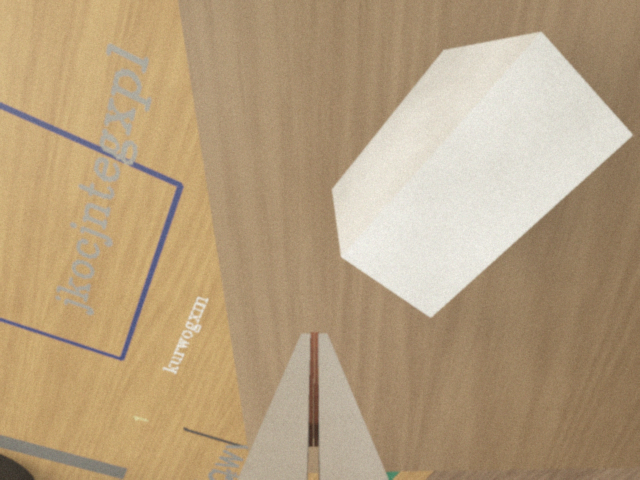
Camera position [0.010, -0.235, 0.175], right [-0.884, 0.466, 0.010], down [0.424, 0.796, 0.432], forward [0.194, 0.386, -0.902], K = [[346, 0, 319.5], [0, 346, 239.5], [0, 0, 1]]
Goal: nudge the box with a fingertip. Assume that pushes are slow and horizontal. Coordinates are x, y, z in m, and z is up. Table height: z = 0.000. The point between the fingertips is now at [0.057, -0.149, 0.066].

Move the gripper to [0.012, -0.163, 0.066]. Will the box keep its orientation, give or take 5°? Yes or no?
Yes

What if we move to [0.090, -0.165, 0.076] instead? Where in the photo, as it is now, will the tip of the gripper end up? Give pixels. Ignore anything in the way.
[219, 361]

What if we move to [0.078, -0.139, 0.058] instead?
[284, 362]
